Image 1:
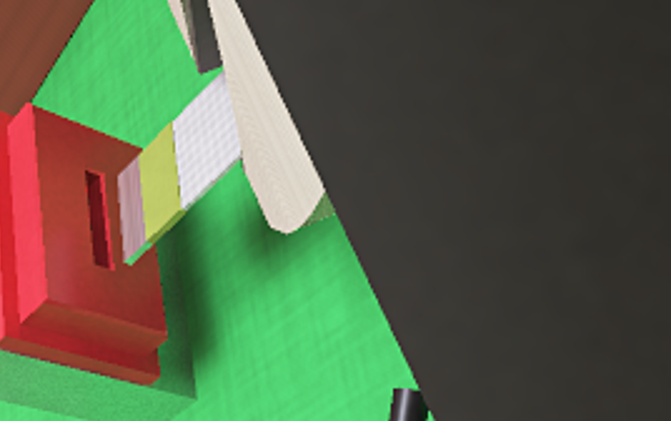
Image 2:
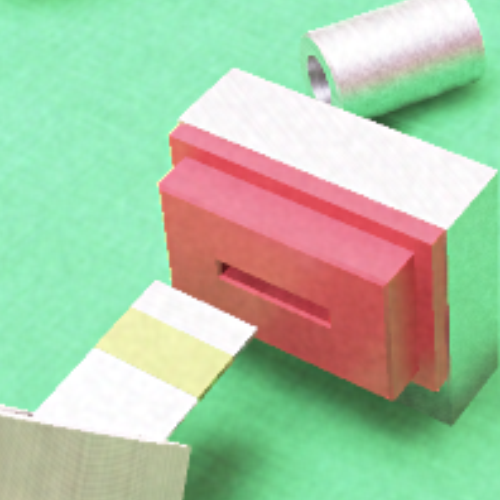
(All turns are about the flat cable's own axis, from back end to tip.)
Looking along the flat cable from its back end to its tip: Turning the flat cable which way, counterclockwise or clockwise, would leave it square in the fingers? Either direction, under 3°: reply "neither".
counterclockwise
